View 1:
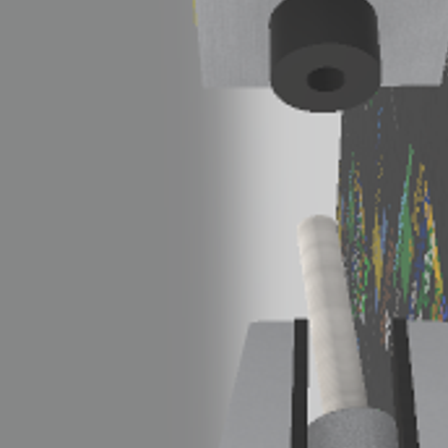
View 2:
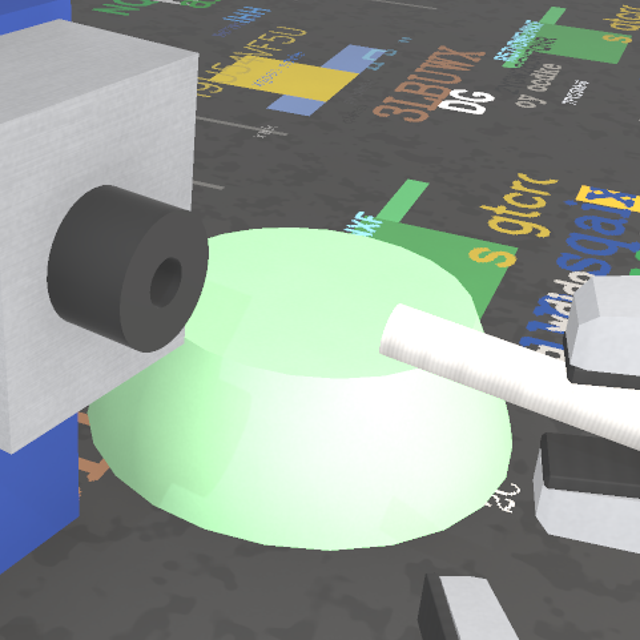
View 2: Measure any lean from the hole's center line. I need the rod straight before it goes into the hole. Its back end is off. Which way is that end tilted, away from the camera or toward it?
Away from the camera.

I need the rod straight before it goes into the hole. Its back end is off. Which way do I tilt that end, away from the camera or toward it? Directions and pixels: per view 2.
Toward the camera.

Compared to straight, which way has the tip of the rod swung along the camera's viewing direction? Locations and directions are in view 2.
Toward the camera

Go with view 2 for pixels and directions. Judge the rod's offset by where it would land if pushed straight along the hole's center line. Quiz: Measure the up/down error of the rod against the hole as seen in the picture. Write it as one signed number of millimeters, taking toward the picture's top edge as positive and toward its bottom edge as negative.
+4.2 mm

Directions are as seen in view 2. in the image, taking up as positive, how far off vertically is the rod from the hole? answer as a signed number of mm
+4.2 mm

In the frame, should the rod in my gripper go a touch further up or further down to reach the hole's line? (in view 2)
down

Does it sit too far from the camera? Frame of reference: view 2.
Yes.

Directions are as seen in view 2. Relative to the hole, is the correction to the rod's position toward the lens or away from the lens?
Toward the lens

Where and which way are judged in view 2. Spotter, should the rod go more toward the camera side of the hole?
Yes
